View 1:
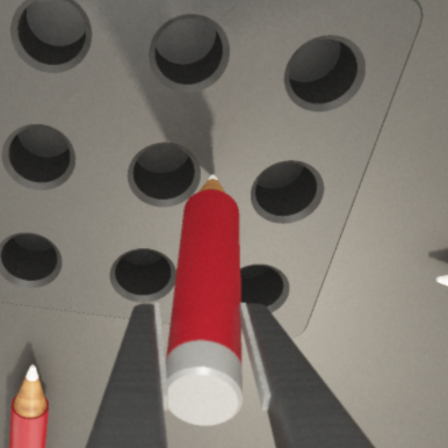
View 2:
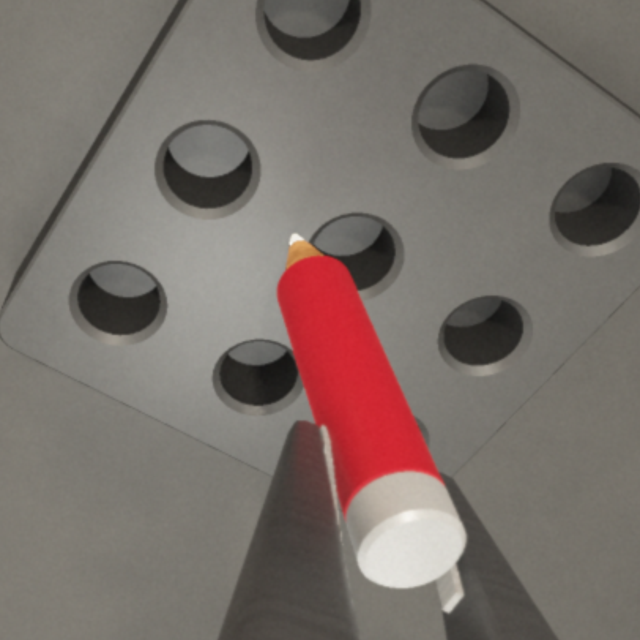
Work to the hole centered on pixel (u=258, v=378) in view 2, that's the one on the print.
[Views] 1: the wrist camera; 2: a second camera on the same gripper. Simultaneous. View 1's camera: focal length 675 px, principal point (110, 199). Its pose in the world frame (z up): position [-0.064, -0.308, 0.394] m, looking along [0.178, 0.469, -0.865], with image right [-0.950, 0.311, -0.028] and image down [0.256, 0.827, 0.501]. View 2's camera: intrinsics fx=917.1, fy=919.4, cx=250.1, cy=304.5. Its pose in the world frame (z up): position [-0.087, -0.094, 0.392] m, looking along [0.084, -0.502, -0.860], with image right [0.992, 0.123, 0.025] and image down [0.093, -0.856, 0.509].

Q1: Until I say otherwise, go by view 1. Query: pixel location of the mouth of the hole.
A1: (189, 54)

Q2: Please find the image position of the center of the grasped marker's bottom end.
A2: (213, 177)

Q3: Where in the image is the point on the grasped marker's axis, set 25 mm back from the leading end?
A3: (211, 214)

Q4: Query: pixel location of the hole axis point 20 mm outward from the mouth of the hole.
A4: (194, 76)

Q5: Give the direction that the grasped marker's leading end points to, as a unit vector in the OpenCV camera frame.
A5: [0.15, -0.50, 0.85]

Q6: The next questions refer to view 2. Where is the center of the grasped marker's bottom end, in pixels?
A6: (294, 237)

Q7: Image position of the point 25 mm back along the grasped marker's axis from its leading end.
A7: (314, 290)

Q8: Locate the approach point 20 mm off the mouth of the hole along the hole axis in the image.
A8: (261, 423)

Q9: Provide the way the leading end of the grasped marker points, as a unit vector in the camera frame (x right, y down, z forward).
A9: [-0.14, -0.54, 0.83]

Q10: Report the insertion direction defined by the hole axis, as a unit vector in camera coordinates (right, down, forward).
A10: [-0.03, -0.51, 0.86]

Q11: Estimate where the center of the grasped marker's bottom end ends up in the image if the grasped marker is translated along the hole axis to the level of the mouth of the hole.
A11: (294, 234)

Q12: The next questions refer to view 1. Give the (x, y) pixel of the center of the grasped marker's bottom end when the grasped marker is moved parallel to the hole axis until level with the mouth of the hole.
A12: (212, 175)

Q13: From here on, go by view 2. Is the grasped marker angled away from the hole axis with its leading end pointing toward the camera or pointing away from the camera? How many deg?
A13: toward, 3 degrees

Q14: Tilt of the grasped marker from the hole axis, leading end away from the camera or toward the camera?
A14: toward

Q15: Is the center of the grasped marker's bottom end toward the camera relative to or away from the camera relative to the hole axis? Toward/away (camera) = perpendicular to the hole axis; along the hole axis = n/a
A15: toward

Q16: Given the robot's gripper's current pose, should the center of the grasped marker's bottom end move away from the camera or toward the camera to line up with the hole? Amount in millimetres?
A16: away, 42.6 mm

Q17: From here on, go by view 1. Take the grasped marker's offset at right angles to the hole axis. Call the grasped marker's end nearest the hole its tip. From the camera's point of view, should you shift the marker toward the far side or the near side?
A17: The near side
